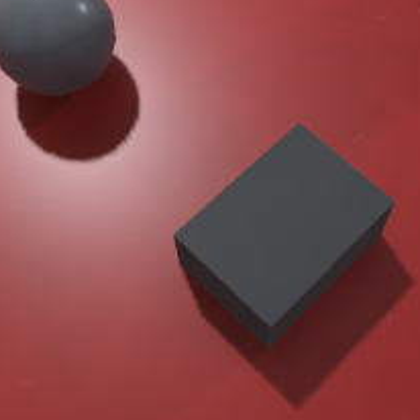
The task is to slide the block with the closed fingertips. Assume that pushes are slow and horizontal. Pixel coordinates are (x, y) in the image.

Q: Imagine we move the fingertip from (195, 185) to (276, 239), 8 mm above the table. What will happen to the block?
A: It slides along with almost no turn.

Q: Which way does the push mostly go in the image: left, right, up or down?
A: right
